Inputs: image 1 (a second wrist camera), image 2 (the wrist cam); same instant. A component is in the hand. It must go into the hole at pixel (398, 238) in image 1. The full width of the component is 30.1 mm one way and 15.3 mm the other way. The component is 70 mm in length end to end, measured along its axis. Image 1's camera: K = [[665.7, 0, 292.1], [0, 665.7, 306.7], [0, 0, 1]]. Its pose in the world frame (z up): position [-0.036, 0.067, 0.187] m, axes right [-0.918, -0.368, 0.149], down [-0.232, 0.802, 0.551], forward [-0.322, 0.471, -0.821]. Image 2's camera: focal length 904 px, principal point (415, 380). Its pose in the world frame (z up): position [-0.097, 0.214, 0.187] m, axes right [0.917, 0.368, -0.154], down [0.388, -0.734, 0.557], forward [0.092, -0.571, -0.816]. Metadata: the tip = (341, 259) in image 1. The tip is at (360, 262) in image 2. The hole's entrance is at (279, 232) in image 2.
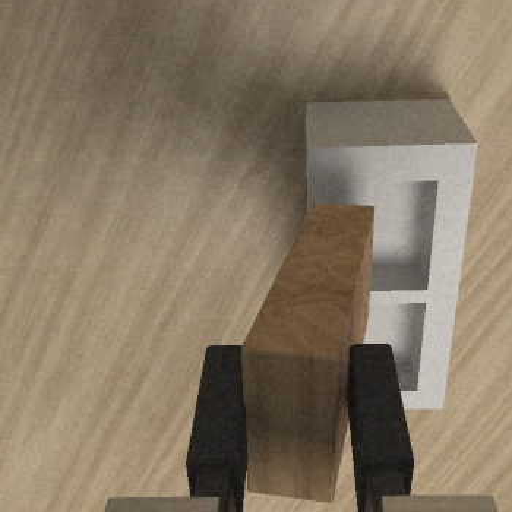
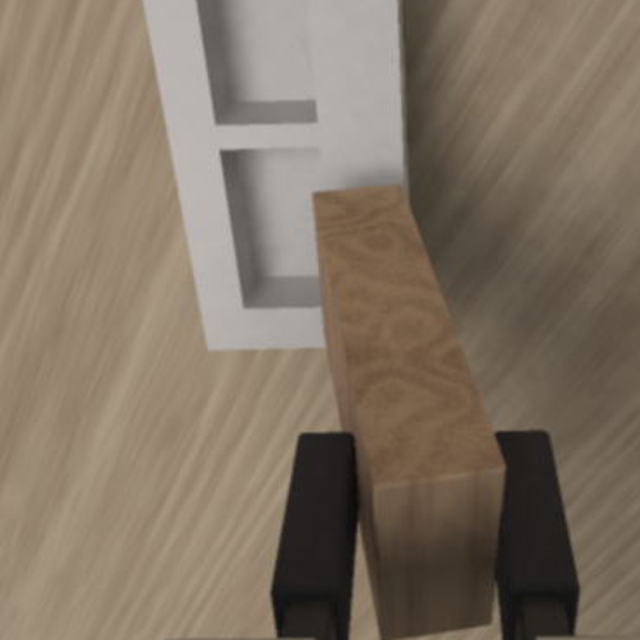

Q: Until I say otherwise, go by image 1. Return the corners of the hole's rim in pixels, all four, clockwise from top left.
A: (366, 182), (438, 180), (427, 289), (362, 291)
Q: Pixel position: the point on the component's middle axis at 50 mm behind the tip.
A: (309, 366)
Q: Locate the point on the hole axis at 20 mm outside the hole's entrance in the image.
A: (409, 277)
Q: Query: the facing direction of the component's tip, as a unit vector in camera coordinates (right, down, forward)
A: [0.19, -0.47, 0.86]
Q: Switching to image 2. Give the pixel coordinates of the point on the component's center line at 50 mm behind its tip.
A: (410, 452)
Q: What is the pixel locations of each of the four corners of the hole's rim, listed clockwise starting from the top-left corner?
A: (219, 149), (320, 146), (334, 307), (243, 309)
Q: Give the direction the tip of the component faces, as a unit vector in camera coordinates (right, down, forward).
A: [-0.18, -0.63, 0.75]
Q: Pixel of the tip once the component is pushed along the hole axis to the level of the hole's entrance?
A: (363, 234)
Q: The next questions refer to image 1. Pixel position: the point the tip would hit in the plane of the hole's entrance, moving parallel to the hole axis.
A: (339, 237)
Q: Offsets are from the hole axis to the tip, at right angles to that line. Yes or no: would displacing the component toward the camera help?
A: No
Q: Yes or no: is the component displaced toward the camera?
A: Yes
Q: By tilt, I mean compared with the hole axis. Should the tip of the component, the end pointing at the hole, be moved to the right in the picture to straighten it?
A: No
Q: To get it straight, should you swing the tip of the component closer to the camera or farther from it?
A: closer
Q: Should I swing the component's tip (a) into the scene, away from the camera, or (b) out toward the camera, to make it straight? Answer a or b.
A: b
